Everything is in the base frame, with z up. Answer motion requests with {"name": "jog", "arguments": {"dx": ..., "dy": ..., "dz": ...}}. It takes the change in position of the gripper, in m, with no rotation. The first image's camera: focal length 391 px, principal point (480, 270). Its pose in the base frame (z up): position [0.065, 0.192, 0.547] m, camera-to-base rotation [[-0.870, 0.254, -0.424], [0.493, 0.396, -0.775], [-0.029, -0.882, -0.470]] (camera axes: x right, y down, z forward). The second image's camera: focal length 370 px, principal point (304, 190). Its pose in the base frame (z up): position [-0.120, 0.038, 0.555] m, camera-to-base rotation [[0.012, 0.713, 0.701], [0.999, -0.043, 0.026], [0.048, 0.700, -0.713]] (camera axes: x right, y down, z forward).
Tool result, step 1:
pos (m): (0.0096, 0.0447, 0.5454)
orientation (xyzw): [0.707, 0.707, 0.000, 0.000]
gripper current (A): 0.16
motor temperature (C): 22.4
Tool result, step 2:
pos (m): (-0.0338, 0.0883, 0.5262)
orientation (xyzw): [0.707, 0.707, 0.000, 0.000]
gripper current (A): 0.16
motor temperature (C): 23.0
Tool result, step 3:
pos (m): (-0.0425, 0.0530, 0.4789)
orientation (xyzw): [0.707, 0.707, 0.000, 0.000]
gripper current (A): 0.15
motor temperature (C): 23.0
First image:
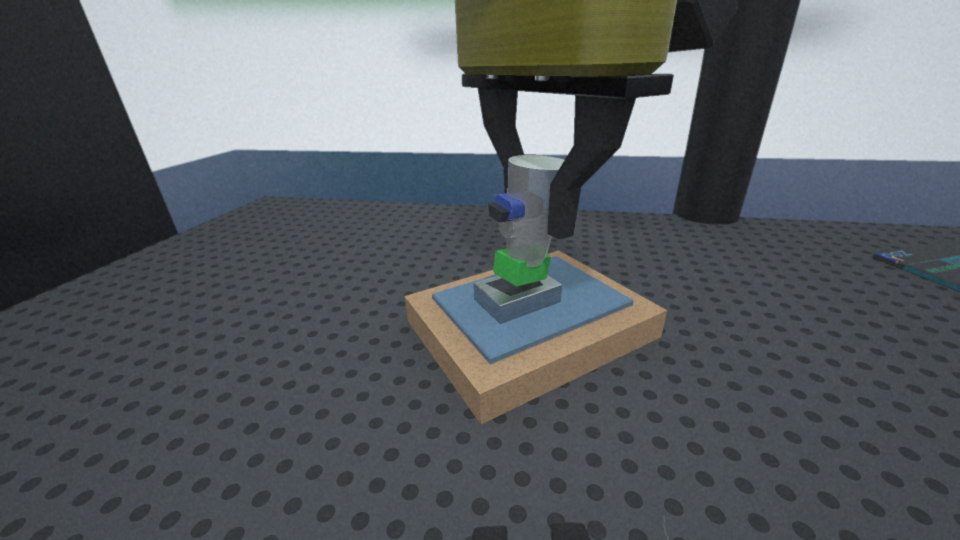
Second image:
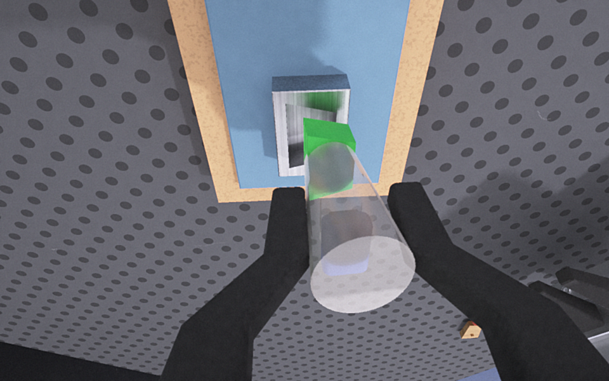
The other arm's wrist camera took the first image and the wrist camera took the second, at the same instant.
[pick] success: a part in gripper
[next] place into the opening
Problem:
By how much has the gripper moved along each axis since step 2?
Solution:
(-0.0087, -0.0353, -0.0473)

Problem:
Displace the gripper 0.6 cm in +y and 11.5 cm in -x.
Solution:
{"name": "jog", "arguments": {"dx": -0.1150, "dy": 0.0060, "dz": 0.0000}}
